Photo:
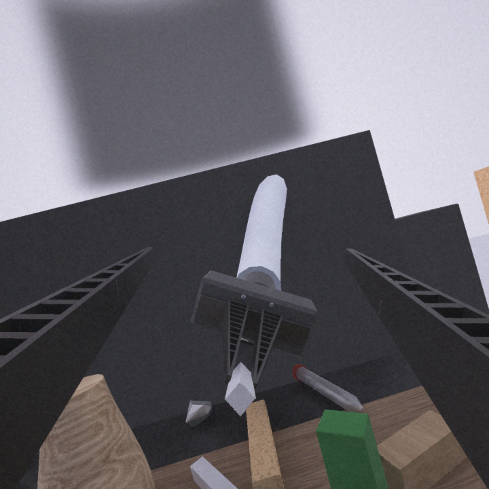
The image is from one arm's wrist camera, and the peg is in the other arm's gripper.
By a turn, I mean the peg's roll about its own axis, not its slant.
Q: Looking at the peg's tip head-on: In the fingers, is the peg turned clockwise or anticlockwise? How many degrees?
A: Clockwise, 27°
